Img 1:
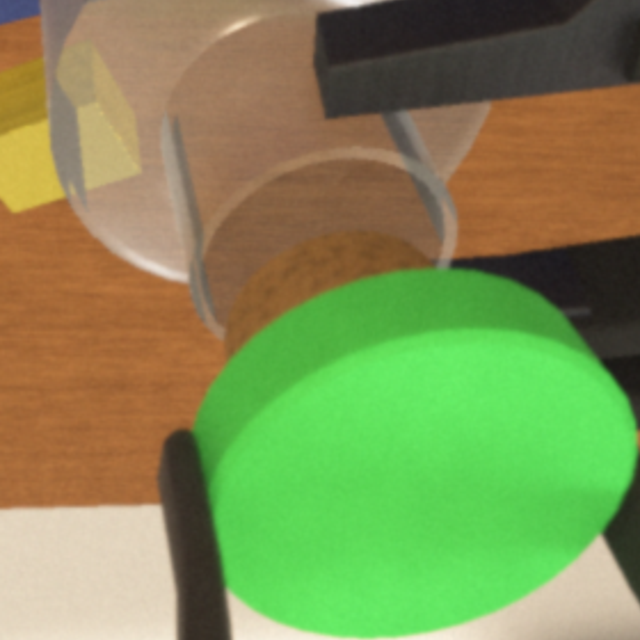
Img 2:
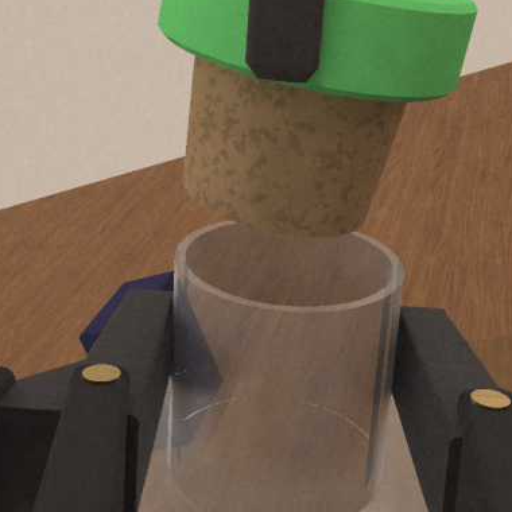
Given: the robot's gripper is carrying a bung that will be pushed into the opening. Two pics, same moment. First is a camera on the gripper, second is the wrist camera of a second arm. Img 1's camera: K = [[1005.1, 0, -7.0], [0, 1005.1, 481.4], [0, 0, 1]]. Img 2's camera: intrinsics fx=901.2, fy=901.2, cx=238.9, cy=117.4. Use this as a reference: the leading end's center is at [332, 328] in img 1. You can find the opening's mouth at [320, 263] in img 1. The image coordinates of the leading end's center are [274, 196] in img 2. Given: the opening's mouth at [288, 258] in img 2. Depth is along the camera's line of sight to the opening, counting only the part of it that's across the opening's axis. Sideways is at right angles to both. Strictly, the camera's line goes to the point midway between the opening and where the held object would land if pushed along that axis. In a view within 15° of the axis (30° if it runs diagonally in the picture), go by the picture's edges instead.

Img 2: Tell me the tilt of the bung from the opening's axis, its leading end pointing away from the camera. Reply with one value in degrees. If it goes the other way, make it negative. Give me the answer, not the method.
1

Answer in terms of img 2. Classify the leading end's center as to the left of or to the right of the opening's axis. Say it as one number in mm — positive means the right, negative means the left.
-2.9

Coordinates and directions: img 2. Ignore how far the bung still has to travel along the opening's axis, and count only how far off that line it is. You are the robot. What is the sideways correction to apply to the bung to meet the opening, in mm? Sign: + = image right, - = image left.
+2.9 mm

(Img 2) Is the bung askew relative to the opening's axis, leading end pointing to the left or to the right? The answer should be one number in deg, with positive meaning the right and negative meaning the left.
-8

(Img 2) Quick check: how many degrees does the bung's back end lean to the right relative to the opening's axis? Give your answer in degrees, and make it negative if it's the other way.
8
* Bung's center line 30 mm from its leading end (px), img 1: [398, 474]
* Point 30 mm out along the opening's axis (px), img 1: [374, 419]
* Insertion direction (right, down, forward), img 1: [0.00, -0.76, 0.65]
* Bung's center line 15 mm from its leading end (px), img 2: [294, 105]
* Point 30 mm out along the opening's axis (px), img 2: [302, 72]
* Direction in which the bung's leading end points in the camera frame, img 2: [-0.19, 0.94, 0.27]
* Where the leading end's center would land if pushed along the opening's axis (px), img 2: [270, 256]
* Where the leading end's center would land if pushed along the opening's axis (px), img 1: [316, 280]
